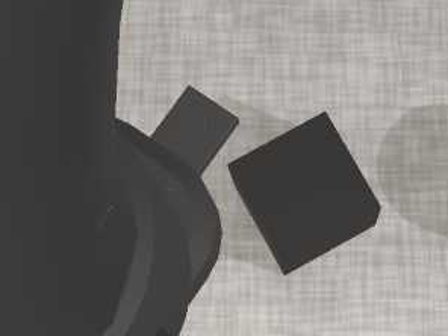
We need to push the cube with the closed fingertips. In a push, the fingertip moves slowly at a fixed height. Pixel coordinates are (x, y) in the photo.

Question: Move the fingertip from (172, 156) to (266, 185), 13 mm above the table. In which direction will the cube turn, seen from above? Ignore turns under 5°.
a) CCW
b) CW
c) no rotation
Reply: c
